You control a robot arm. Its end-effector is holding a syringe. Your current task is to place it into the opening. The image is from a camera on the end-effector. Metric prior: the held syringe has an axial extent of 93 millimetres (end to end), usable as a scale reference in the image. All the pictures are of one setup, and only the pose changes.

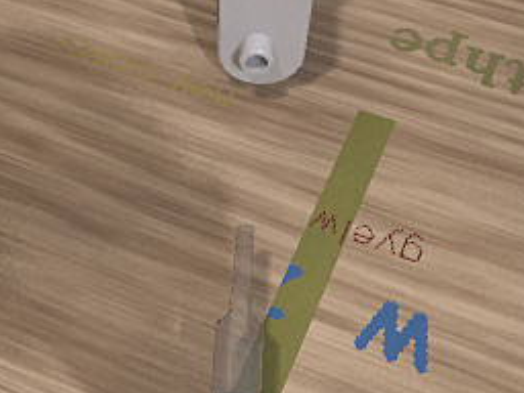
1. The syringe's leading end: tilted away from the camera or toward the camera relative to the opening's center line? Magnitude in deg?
0°

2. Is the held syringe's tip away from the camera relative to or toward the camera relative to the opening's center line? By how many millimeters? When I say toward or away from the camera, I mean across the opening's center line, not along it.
0.0 mm
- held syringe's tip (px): [245, 228]

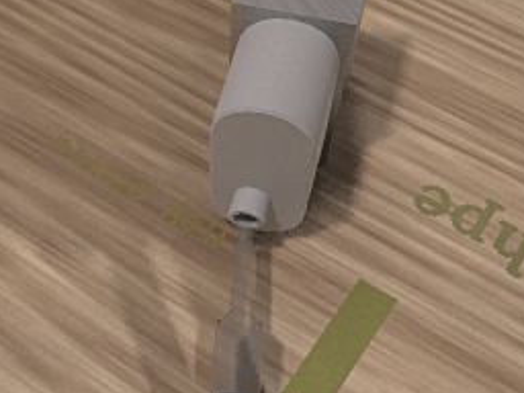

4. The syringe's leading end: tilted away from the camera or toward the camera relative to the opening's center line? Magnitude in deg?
away, 4°

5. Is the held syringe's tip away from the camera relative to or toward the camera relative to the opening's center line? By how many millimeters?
away, 1.0 mm
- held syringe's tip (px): [245, 228]

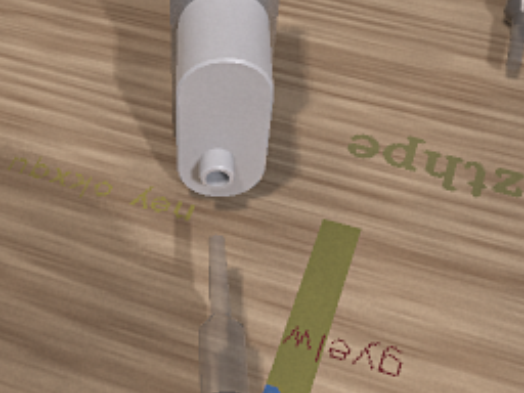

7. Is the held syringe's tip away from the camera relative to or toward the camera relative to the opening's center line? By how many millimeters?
toward, 1.2 mm
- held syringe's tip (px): [216, 239]

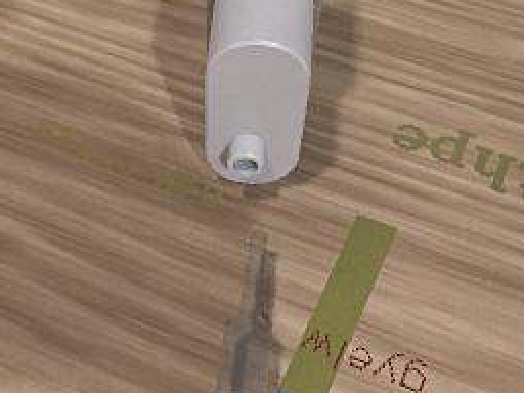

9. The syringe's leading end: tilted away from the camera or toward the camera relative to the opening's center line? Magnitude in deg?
0°

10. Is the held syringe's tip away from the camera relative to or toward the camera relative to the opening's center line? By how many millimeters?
away, 5.2 mm
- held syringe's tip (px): [259, 235]

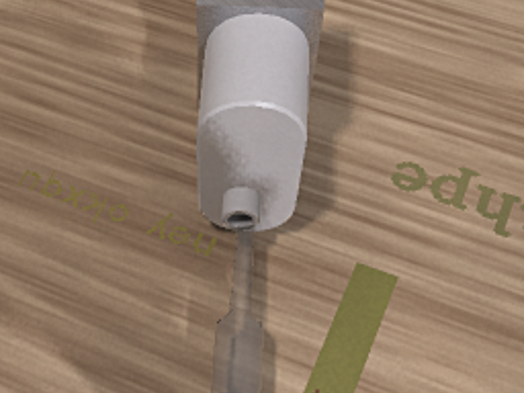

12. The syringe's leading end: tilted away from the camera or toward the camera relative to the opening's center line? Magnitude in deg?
0°

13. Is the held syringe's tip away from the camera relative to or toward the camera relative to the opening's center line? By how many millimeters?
away, 2.7 mm
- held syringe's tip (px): [245, 228]

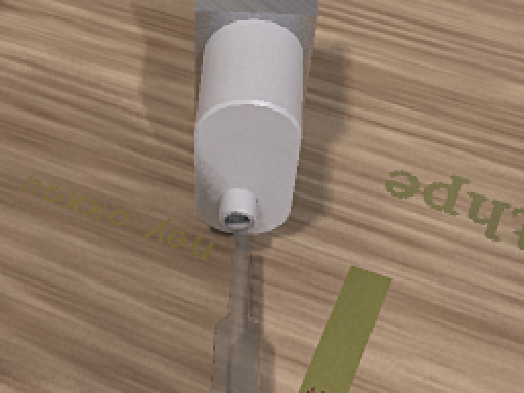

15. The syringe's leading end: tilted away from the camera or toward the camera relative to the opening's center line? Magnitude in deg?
away, 1°

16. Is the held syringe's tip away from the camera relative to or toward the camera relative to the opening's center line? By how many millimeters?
away, 2.7 mm
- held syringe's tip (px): [242, 236]

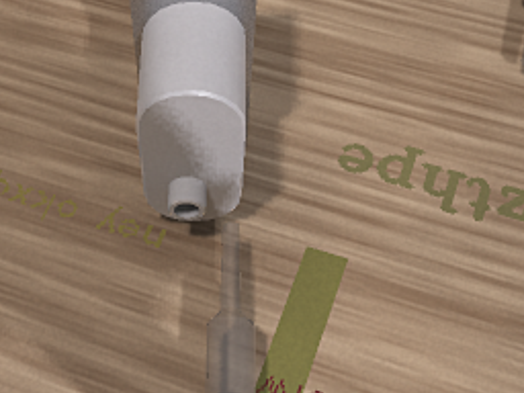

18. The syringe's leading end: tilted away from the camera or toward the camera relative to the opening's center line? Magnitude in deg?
0°

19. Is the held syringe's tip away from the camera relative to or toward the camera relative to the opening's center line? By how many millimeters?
away, 3.8 mm
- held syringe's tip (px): [231, 226]

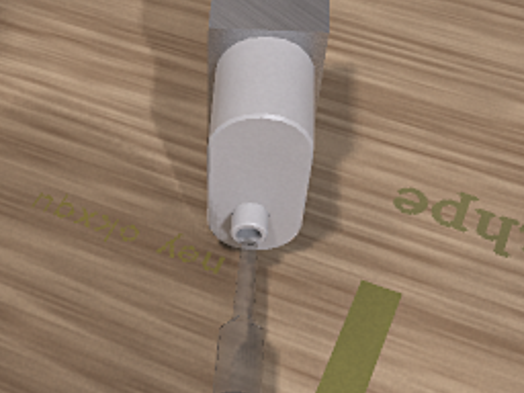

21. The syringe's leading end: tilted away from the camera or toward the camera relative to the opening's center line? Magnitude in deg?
away, 2°

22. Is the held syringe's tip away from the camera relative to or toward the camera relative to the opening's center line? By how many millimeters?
away, 3.2 mm
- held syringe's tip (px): [249, 245]
